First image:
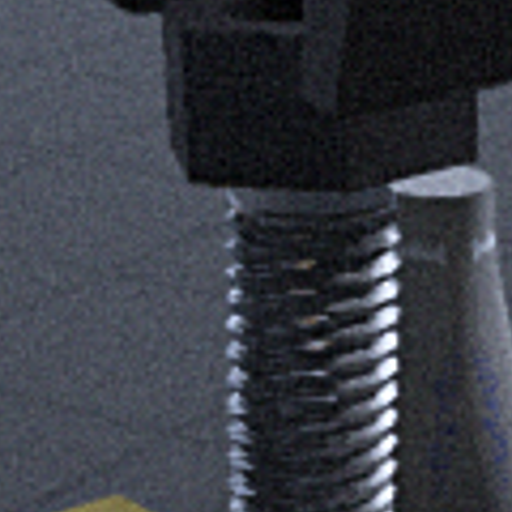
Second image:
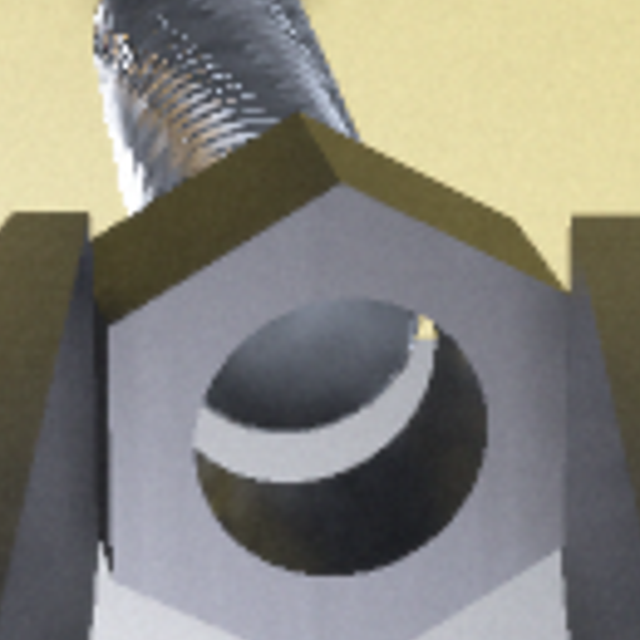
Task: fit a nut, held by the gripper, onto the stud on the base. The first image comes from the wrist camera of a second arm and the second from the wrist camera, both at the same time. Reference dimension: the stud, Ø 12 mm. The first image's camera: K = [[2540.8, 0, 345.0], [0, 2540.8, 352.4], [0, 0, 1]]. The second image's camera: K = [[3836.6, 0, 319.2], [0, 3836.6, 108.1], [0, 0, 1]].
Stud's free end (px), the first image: [312, 190]
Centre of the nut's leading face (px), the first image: [320, 156]
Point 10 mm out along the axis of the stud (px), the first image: [312, 45]
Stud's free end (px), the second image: [291, 316]
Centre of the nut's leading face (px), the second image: [297, 351]
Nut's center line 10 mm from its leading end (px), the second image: [341, 437]
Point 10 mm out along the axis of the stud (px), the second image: [319, 401]
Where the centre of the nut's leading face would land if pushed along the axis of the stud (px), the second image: [291, 332]
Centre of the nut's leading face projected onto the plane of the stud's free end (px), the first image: [320, 188]

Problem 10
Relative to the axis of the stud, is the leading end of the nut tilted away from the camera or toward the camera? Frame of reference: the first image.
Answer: Toward

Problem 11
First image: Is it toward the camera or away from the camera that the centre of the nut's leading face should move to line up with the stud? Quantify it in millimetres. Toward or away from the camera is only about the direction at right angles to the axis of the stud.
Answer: Toward, 0.5 mm

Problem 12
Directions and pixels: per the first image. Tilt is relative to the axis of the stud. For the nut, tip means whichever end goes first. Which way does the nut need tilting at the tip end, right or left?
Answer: Left

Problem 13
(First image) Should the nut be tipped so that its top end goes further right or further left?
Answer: right
